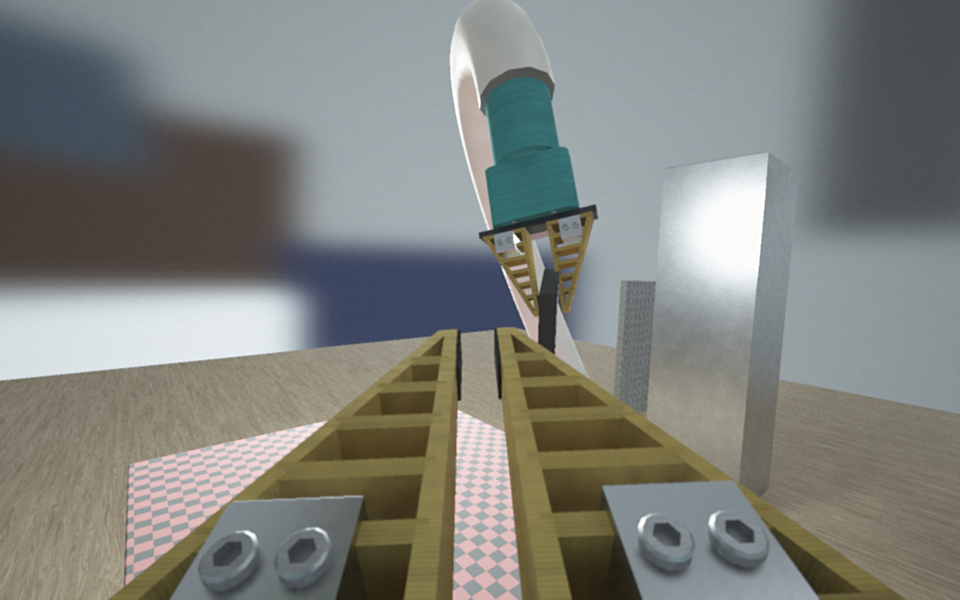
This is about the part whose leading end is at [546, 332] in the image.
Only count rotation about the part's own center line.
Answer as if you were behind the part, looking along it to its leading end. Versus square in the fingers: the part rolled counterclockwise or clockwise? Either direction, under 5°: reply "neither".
Counterclockwise
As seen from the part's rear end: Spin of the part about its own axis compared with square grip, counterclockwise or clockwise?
Counterclockwise
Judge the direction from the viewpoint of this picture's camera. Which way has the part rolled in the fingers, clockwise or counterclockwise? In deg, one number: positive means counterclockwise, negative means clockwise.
-14
